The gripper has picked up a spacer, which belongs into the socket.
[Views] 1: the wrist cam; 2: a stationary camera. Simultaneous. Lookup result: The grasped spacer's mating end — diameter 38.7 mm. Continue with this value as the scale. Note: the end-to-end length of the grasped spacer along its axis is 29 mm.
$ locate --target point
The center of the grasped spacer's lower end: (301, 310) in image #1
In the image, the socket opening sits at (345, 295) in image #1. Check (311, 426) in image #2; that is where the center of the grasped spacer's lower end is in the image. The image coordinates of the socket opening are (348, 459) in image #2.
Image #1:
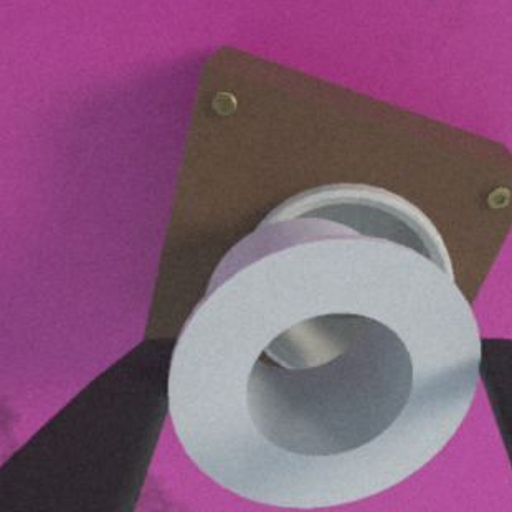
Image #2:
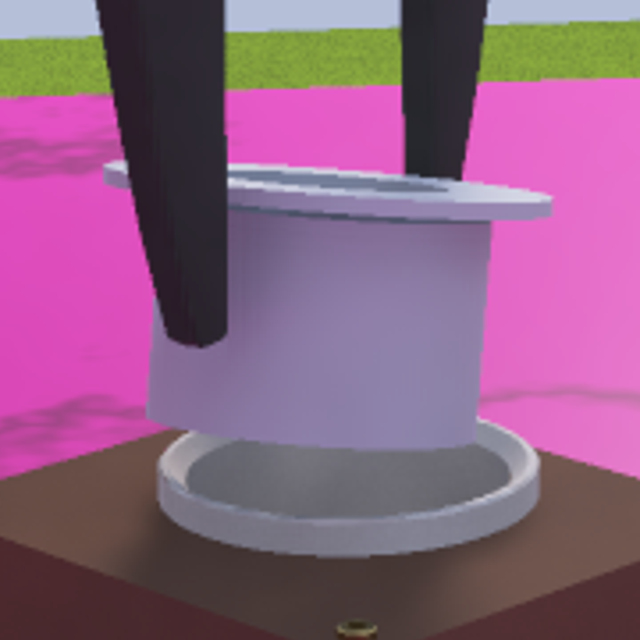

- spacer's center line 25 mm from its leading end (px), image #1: (326, 376)
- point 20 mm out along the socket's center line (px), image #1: (347, 344)
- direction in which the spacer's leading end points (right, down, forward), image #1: [-0.21, -0.50, 0.84]
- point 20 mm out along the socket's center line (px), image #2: (346, 297)
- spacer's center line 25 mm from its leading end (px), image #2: (326, 213)
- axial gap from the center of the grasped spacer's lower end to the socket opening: 6.7 mm
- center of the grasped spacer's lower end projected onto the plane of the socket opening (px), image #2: (311, 480)
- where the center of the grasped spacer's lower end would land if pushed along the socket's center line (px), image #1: (302, 295)

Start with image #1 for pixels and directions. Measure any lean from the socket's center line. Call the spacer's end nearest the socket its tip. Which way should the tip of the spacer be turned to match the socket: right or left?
Right

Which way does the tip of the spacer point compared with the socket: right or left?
Left

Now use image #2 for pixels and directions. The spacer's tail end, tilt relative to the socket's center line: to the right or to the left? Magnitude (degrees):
right, 5 degrees

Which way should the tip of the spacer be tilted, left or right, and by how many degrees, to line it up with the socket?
Right, 5 degrees

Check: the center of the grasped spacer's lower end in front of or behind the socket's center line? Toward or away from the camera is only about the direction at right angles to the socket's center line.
in front
